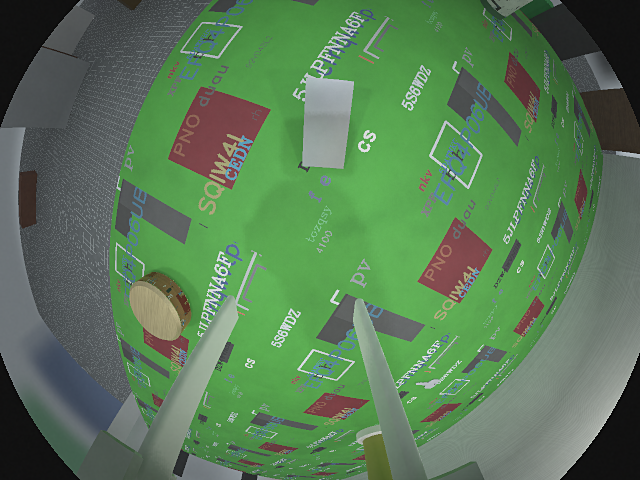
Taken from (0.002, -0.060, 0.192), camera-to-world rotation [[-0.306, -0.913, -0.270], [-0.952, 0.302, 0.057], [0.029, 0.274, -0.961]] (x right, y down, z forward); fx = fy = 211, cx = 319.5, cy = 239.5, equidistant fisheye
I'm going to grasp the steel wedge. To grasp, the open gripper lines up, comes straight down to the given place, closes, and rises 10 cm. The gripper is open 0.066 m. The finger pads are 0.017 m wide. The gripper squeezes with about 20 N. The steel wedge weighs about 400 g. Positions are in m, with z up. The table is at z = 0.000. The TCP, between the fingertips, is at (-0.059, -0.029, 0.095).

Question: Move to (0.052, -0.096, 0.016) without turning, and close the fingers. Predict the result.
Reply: It's held firmly, and lifts cleanly.

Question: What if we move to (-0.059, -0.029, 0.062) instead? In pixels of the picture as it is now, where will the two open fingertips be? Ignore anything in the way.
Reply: (251, 281) and (345, 283)

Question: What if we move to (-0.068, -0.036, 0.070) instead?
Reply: (263, 294) and (360, 295)

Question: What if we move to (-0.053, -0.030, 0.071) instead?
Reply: (246, 279) and (347, 280)

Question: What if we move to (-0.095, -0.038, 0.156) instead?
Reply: (261, 437) and (409, 428)
